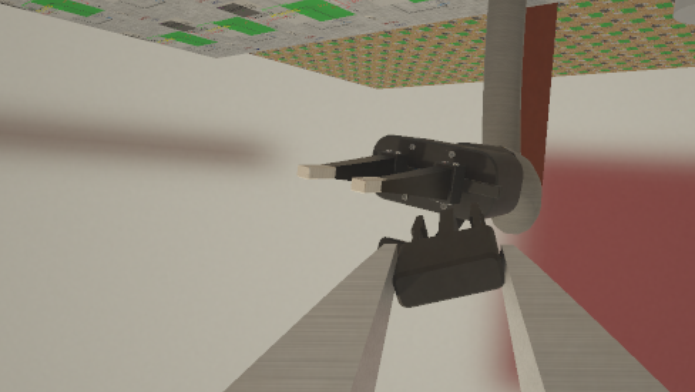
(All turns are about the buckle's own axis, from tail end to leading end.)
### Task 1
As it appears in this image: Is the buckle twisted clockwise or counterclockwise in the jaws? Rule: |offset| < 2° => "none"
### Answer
Counterclockwise
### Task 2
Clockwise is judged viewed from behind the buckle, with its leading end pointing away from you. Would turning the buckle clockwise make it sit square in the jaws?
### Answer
Yes
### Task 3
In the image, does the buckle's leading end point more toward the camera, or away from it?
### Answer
Away
